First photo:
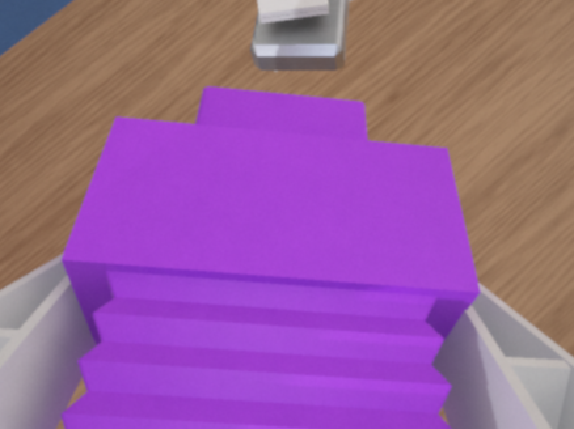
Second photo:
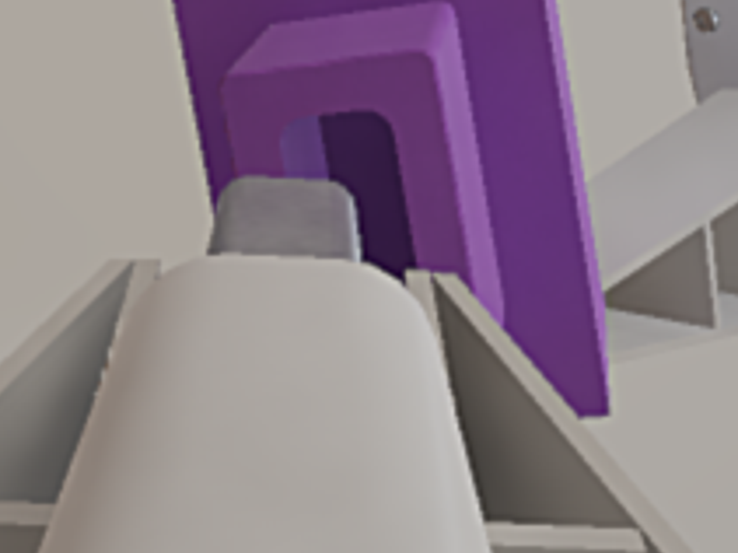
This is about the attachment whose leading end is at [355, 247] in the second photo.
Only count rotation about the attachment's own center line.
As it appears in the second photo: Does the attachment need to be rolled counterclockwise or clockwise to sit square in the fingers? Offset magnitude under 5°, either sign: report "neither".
neither
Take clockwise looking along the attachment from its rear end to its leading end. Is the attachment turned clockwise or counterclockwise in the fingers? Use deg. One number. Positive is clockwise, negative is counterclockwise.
2.1
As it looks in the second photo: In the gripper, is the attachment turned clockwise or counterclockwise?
Counterclockwise
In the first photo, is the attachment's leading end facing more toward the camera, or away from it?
Away
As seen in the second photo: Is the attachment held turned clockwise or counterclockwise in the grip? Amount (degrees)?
Counterclockwise, 2.1°
